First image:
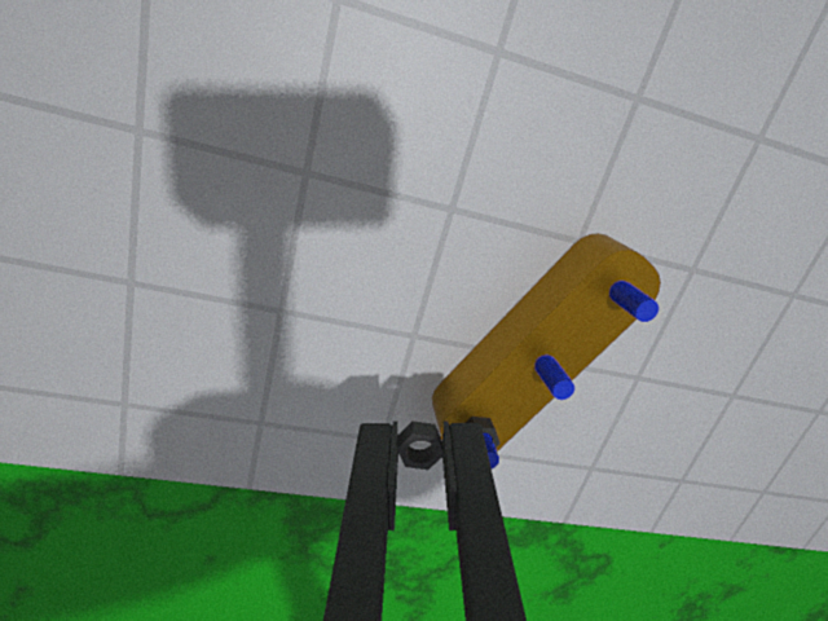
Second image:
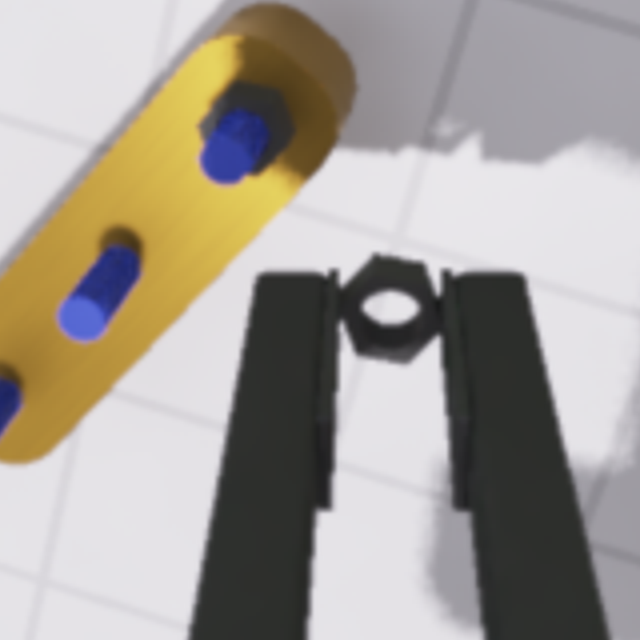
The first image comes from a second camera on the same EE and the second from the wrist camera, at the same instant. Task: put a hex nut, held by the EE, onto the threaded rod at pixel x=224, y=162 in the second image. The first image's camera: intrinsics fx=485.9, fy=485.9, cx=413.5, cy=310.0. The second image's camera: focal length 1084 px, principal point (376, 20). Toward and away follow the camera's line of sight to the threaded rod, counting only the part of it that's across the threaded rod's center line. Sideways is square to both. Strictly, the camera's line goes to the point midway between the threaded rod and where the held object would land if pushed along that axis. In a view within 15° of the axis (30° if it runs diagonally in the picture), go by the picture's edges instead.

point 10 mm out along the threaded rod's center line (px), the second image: (205, 191)
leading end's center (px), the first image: (419, 438)
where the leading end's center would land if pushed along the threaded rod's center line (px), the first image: (417, 428)
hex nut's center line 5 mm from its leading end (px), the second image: (390, 314)
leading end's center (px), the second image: (391, 295)
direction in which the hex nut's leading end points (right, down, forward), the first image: [-0.03, -0.40, 0.92]
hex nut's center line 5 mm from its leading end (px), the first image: (420, 448)
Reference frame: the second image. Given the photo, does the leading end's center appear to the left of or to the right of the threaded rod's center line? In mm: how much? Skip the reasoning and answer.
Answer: 29.5 mm right
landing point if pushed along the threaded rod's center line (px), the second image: (395, 278)
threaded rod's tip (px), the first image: (489, 462)
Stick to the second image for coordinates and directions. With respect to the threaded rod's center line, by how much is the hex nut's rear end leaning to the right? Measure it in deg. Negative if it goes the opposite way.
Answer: 5.4
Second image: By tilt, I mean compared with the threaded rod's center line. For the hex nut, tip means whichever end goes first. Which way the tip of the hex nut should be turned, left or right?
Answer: It should be turned to the right.
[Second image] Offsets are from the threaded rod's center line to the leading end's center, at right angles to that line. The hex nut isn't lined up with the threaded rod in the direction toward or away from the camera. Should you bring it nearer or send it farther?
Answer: Nearer
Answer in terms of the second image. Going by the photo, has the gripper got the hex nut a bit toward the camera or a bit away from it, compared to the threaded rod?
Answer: A bit away from the camera, 6.5 mm.
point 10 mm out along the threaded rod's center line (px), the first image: (497, 483)
